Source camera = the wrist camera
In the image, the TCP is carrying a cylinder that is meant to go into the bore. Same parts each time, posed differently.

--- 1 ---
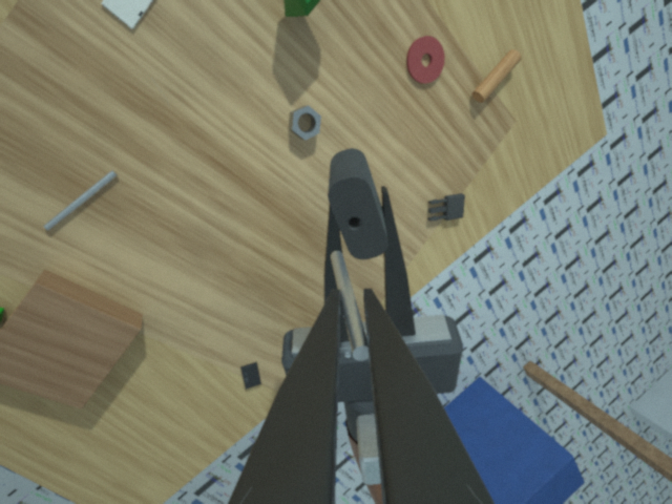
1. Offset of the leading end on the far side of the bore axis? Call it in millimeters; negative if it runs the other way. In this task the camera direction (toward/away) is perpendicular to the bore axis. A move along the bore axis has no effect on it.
7.3
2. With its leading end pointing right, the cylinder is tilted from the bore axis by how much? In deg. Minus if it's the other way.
-7
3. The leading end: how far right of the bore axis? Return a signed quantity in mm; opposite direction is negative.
-8.6
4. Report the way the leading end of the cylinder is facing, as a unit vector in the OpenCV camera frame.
[-0.11, -0.43, 0.90]

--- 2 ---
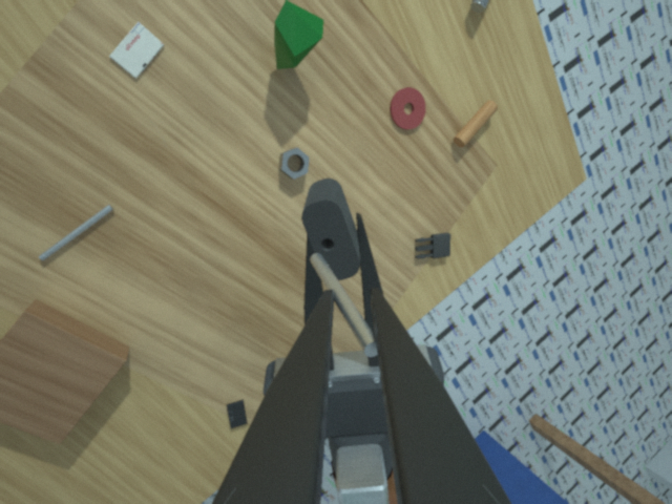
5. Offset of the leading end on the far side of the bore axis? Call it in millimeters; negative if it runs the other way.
-3.0
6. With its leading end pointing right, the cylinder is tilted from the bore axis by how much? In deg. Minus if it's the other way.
-18
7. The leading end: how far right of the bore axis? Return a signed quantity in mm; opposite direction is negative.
-4.6
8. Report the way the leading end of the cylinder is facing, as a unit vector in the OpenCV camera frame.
[-0.30, -0.40, 0.87]

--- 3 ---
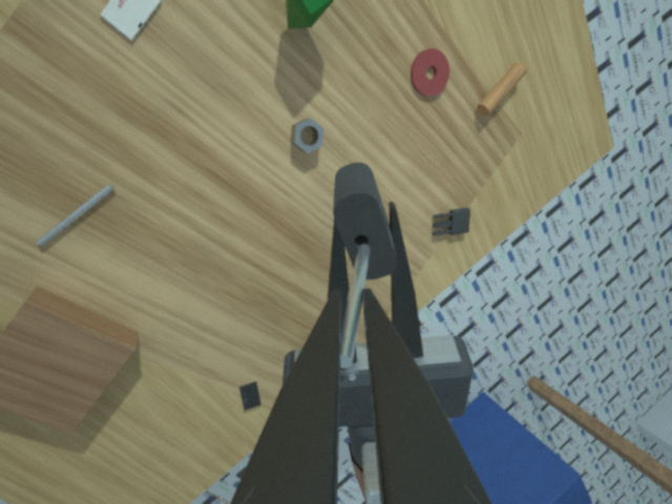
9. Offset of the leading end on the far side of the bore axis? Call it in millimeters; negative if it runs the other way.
2.7
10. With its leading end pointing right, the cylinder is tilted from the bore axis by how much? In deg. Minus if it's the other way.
8
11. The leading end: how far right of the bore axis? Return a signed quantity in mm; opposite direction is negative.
0.9
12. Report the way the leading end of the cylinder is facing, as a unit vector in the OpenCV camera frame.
[0.15, -0.51, 0.84]

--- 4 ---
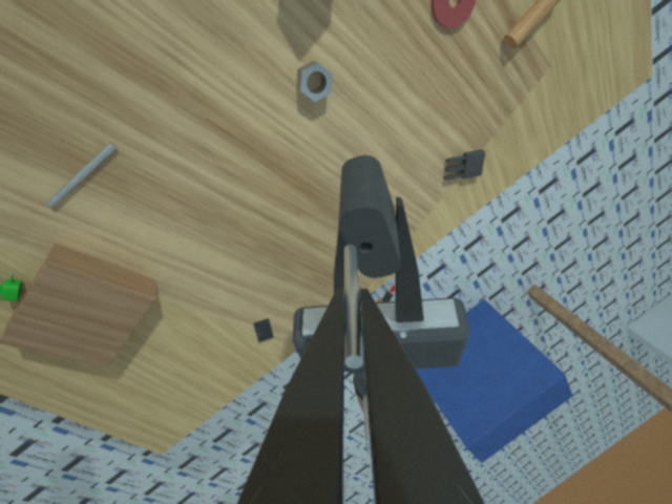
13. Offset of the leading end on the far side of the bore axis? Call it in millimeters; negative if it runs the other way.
-1.9
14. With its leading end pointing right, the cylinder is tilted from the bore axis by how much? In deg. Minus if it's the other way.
-2
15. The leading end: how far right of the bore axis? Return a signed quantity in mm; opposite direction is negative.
-7.2
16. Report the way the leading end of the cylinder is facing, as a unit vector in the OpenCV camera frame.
[0.01, -0.51, 0.86]

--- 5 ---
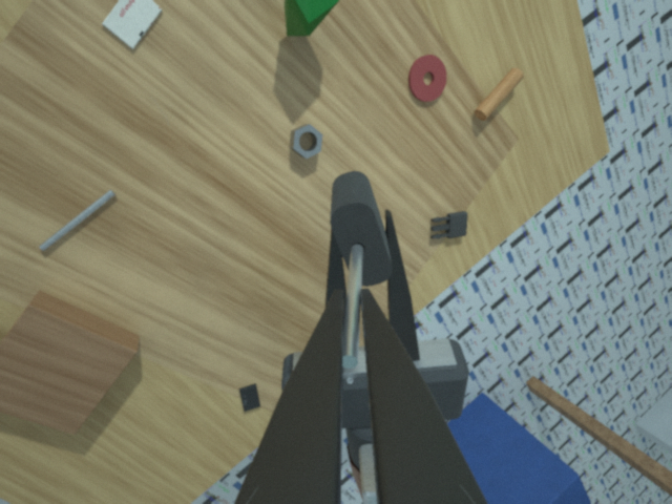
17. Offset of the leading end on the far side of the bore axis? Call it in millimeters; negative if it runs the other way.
-2.8
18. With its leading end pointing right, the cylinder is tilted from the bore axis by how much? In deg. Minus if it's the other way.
4
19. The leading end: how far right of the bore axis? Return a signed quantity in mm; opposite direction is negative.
-0.3
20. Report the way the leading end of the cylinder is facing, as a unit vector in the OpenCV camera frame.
[0.08, -0.52, 0.85]

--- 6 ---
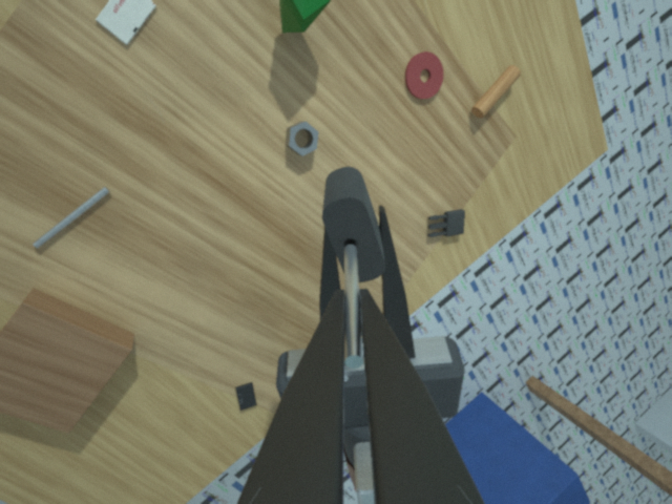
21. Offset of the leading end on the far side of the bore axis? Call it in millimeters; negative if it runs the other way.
0.0
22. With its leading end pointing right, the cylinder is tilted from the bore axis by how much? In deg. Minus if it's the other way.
0
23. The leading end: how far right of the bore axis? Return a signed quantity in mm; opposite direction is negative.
0.0
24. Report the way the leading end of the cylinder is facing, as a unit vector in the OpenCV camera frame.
[0.01, -0.51, 0.86]
